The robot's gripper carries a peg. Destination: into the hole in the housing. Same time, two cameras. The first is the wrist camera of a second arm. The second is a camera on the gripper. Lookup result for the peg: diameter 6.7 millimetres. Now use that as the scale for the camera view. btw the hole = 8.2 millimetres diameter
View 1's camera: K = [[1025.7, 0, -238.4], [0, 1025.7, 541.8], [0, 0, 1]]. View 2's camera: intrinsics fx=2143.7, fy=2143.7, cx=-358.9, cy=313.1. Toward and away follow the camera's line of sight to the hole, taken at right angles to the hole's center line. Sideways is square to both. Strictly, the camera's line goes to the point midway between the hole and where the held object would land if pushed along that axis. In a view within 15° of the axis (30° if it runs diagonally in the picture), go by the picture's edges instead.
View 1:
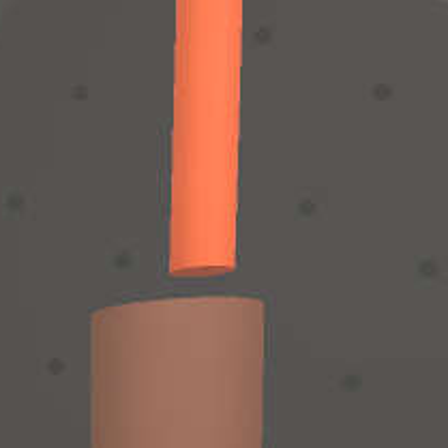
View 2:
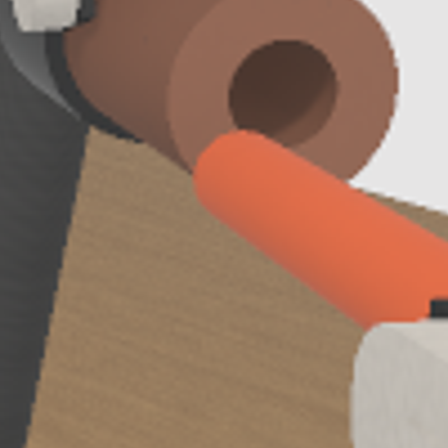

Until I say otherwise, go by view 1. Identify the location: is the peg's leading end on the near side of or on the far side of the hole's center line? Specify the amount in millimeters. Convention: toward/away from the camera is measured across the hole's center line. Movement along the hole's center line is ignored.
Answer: far side, 6.2 mm
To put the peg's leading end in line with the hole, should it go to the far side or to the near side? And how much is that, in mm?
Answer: near side, 6.2 mm
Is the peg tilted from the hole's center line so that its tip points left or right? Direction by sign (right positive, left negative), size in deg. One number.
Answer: -0.8
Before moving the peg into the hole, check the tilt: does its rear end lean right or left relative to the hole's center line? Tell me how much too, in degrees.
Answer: right, 0.8°
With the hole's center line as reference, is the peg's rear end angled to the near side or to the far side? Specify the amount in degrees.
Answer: 0.0°
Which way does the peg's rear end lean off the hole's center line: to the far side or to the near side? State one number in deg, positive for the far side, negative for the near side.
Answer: 0.0
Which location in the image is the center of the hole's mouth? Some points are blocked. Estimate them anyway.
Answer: (175, 310)
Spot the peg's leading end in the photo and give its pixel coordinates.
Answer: (201, 271)
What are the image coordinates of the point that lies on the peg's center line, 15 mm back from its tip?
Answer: (205, 133)
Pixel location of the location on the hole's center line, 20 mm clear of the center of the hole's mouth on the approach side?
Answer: (177, 120)
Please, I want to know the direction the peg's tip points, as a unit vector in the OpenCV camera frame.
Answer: [0.01, 1.00, 0.08]
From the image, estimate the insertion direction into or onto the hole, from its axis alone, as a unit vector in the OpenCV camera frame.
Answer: [0.02, 1.00, 0.07]
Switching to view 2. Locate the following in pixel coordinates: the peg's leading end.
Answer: (239, 176)
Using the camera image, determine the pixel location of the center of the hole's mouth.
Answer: (283, 94)
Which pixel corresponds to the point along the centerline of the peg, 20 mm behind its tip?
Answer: (334, 239)
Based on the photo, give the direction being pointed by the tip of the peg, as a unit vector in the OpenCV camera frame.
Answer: [-0.03, -0.26, 0.97]
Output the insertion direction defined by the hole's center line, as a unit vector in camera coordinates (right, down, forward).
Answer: [-0.04, -0.26, 0.96]
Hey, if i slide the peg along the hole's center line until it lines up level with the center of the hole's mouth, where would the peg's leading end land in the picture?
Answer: (218, 163)
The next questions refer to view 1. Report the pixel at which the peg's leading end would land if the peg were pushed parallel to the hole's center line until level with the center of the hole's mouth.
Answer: (201, 316)
